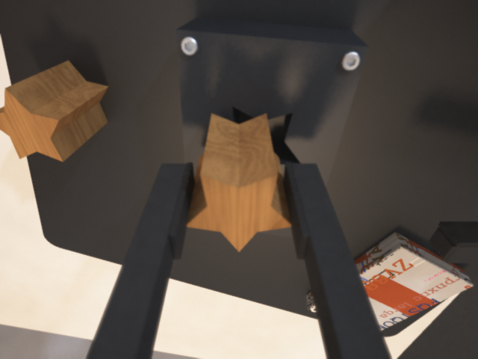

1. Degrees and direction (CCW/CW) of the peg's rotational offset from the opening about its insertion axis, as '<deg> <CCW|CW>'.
3.3 CCW
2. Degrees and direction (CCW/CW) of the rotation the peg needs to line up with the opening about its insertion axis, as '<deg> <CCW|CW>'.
3.3 CW
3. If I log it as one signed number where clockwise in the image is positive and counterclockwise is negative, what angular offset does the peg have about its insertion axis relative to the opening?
-3.3°
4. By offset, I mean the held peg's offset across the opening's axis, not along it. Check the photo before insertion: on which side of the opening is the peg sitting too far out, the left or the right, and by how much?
The left, 9.1 mm
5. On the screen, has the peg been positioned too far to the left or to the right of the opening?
It has been positioned too far to the left.
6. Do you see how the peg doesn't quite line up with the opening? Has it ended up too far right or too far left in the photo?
It's ended up too far left.
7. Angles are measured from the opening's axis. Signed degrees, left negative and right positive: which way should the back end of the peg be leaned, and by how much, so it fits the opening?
-7.1°
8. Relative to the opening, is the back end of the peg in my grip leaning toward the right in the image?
Yes
